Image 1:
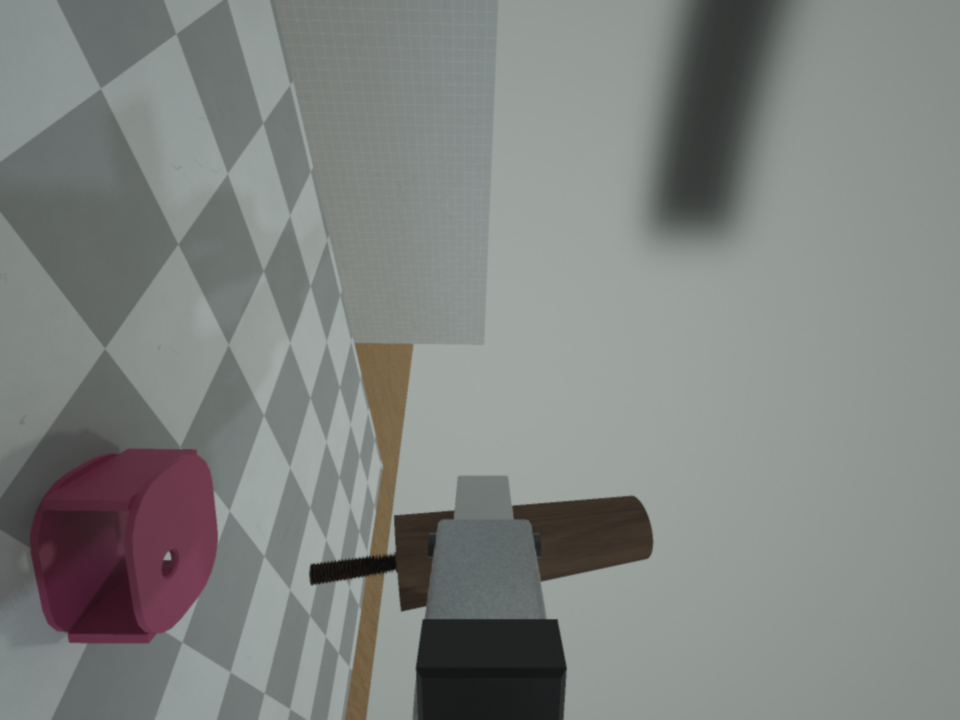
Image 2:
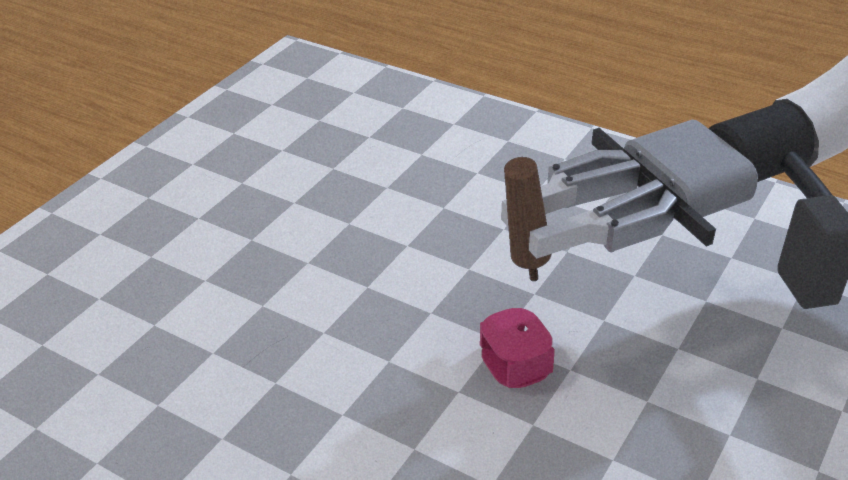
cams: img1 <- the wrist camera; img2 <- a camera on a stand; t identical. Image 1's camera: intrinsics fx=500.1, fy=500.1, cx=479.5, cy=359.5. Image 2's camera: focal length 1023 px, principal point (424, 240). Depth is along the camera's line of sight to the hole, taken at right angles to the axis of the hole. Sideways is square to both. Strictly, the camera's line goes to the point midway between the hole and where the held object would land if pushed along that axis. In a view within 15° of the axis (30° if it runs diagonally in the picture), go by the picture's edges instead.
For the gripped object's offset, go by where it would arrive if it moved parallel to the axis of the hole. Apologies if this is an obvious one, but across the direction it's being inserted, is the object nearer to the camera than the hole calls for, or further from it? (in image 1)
nearer

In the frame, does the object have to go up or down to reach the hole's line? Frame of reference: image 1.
It has to go up in the frame.

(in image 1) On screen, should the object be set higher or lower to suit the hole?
higher

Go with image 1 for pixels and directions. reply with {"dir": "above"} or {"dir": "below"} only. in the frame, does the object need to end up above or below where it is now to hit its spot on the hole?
{"dir": "above"}

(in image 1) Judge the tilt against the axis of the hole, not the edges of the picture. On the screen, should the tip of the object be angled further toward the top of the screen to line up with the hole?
Yes

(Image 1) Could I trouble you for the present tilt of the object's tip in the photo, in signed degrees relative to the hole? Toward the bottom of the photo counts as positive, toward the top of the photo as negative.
+8°

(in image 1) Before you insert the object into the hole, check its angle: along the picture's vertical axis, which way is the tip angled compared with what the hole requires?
Down

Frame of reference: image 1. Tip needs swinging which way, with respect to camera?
Away from the camera.

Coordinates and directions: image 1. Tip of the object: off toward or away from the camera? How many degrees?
Toward, 6°
